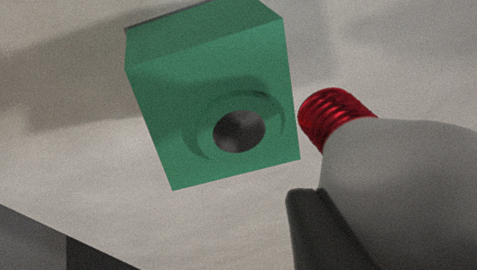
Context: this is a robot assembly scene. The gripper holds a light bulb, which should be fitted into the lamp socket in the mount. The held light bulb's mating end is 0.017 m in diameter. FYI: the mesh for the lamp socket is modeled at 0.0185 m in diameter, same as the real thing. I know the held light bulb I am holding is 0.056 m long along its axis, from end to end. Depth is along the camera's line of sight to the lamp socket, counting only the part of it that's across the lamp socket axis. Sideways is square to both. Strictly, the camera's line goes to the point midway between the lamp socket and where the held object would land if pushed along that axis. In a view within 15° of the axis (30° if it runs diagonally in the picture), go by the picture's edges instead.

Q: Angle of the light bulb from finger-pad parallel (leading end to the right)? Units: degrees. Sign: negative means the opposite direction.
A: -1
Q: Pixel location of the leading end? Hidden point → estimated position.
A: (324, 110)
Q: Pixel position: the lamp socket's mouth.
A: (238, 132)
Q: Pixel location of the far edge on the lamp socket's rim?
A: (251, 149)
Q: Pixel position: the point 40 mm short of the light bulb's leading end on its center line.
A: (425, 216)
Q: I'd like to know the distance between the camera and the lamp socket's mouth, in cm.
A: 12.4 cm
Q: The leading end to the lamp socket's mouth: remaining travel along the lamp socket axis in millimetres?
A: 11 mm
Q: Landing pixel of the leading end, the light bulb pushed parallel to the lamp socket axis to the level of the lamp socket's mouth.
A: (307, 93)
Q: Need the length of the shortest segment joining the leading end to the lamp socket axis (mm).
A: 26 mm
